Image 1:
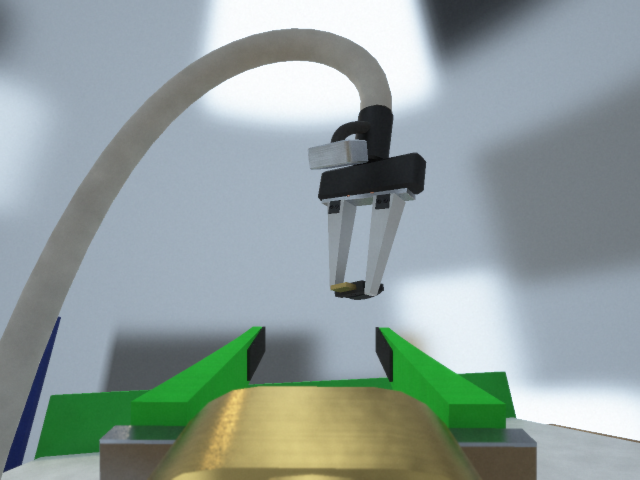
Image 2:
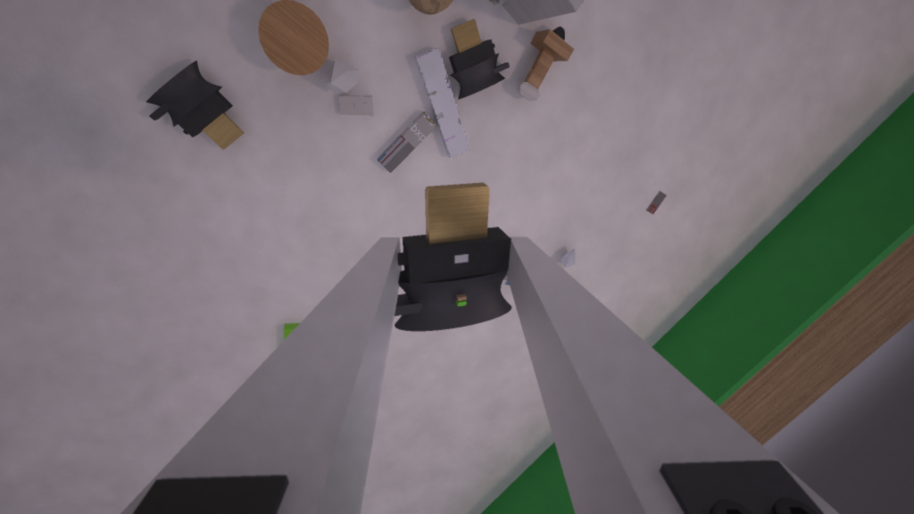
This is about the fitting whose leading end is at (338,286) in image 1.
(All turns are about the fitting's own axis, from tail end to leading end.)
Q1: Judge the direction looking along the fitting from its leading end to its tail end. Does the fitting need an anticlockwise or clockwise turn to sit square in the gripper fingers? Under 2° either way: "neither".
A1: Clockwise
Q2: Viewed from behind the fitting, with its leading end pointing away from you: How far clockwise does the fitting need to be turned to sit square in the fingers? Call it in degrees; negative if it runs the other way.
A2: -14.7
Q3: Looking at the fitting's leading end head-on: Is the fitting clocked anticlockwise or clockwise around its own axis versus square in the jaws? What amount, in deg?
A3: 14.7° anticlockwise
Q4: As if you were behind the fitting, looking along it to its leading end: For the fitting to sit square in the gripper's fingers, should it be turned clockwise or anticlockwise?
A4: Anticlockwise
